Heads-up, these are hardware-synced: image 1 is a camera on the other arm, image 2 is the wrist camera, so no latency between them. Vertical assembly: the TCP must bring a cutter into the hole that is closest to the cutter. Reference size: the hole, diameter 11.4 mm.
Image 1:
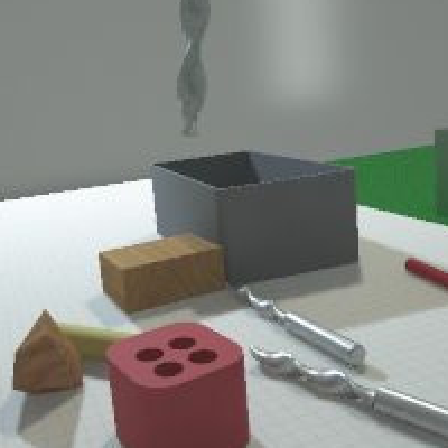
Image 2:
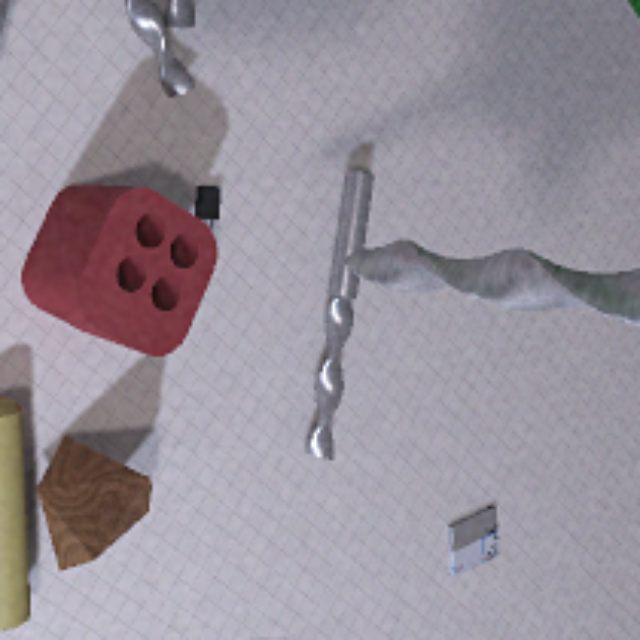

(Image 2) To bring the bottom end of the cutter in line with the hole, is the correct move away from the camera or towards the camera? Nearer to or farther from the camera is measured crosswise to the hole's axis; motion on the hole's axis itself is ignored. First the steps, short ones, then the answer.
Image 2: leading end at (365, 259), hole at (150, 230)
Image 1: leading end at (189, 135), hole at (202, 356)
Let g be the gap along the axis, d the offset away from image 2's camera, and s the offset downward in image 2
s ≈ 0.1 mm
In image 2 it looks 46.2 mm out along the axis: 0.61 g + 0.8 d = 46.2
In image 1 it looks 75.4 mm out along the axis: 0.89 g - 0.35 d + 0.29 s = 75.4
Solving: g = 82.6 mm, d = -5.2 mm
=> away
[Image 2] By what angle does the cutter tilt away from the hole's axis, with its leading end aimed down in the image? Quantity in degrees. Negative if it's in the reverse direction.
+1
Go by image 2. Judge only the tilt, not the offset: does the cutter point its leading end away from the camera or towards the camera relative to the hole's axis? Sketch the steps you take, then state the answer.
Leading end at (365, 259)
50 mm back along its center line: (579, 286)
If it were straight, that would be at (623, 295)
The difference has a component of 37.6 px towards the camera
At about 3.62 px/mm, that's 37.6 / 3.62 = 10.4 mm
Its tail end leans asin(10.4 / 50) = 12° that way, so its leading end points away from the camera
=> away
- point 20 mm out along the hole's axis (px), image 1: (197, 306)
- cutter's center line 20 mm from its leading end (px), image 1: (192, 78)
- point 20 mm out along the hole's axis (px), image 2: (193, 236)
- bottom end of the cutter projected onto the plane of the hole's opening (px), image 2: (138, 229)
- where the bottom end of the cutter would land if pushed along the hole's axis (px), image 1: (209, 351)
